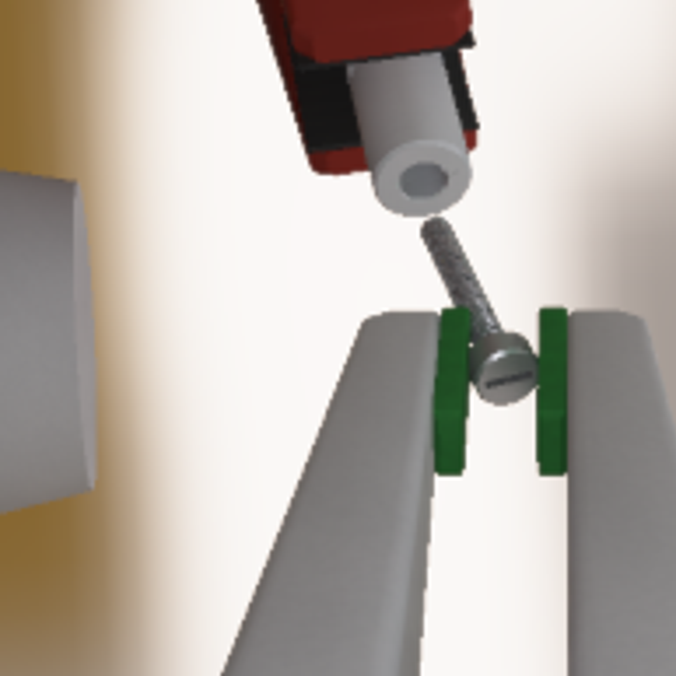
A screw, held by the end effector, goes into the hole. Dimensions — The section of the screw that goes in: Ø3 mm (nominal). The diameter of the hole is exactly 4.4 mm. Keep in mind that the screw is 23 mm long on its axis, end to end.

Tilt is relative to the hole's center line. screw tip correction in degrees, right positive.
7.1
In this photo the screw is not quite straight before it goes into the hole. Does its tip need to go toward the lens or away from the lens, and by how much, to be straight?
Toward the lens, 8.0°
